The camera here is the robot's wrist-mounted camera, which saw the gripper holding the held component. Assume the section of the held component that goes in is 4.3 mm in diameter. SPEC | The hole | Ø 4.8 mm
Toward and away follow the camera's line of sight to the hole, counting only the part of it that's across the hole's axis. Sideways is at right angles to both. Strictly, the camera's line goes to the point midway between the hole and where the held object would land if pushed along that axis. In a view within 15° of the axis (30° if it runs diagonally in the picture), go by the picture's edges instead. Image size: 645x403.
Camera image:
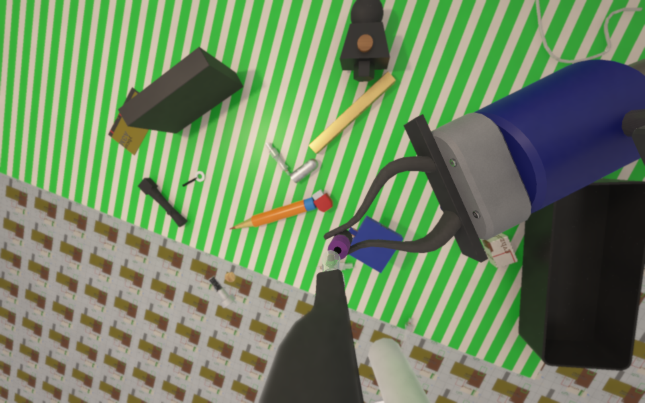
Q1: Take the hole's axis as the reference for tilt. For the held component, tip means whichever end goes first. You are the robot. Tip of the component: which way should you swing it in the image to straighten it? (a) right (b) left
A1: a

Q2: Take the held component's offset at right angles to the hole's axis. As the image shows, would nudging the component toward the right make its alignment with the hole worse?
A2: No

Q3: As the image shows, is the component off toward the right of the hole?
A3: No

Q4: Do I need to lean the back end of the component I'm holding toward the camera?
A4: No.

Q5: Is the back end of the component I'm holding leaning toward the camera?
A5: Yes.

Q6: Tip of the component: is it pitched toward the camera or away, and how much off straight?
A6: Away, 7°

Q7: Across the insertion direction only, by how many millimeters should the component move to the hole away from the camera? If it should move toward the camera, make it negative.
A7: -3.0 mm

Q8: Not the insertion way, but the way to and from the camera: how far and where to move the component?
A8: 3.0 mm closer to the camera
